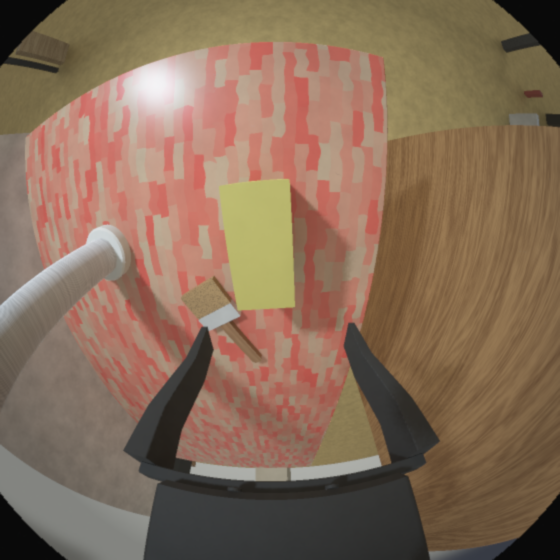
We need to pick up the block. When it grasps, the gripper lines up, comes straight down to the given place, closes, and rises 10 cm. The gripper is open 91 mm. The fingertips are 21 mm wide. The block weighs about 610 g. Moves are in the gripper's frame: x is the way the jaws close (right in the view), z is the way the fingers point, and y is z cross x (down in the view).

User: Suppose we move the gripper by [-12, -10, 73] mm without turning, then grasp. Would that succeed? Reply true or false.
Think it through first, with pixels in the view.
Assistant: Open fingertips: [215, 277] and [312, 275]
Their height above the table: 97 mm
Way in: clear.
Between the pads: nothing. They close 6 mm short of it.
Answer: false
